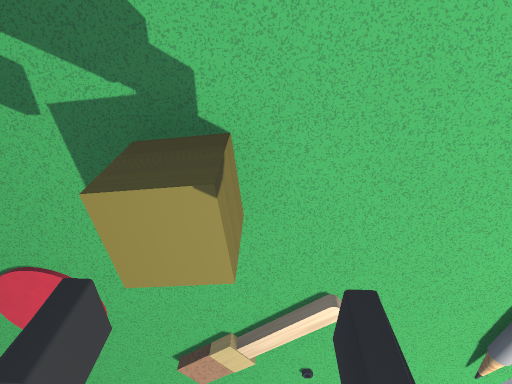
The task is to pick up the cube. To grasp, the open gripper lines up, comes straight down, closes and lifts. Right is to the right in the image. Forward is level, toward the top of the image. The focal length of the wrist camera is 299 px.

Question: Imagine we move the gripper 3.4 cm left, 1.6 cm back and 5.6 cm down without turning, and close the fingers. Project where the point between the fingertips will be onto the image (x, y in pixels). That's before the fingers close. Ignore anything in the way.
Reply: (170, 232)

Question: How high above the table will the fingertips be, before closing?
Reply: 5.0 cm

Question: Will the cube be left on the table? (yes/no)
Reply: no

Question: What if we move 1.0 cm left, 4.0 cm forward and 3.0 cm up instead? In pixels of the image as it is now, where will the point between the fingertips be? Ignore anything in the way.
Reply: (112, 306)
